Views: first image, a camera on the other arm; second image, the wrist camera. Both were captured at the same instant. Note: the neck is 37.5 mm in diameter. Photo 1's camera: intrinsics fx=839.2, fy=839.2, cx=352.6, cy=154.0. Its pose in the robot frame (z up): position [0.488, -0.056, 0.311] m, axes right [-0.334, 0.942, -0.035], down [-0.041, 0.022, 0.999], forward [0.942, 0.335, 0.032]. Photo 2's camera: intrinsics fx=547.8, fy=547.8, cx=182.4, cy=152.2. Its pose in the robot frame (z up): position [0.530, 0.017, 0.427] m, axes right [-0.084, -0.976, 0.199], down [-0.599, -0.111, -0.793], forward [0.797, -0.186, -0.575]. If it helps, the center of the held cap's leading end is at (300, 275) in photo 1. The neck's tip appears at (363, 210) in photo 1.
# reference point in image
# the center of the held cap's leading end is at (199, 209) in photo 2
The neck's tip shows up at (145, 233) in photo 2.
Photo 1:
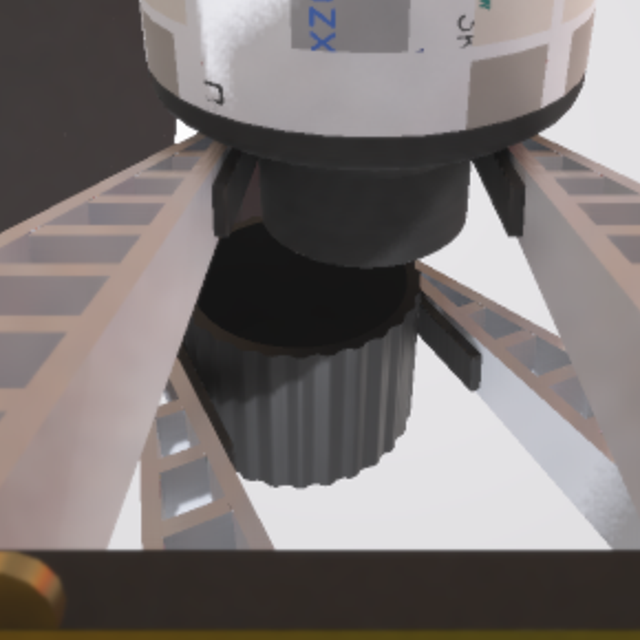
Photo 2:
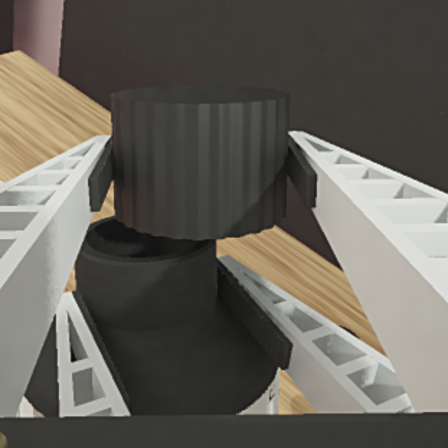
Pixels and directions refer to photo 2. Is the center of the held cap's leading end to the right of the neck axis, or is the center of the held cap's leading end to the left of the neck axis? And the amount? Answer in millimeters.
Right, 14.2 mm
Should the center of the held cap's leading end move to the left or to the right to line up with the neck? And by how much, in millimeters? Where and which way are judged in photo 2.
Left, 14.2 mm
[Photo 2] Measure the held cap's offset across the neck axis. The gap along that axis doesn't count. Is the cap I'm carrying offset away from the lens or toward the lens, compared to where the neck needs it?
It's offset toward the lens.
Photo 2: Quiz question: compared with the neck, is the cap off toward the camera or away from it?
Toward it
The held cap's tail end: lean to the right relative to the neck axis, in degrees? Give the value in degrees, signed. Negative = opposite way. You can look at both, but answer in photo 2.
1
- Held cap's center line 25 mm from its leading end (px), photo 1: (300, 380)
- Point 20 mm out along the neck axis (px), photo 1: (362, 297)
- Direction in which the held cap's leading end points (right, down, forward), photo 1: [0.03, -0.88, -0.48]
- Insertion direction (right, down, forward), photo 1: [0.01, -0.88, -0.47]
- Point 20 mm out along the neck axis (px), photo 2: (142, 159)
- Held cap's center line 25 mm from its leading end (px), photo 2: (199, 111)
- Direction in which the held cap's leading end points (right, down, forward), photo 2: [0.01, 0.98, 0.21]
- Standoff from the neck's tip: 7.7 mm
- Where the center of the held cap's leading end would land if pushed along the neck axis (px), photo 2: (200, 237)
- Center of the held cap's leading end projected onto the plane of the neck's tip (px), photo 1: (299, 239)
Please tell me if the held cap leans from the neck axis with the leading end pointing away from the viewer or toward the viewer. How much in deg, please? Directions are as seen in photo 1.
0°
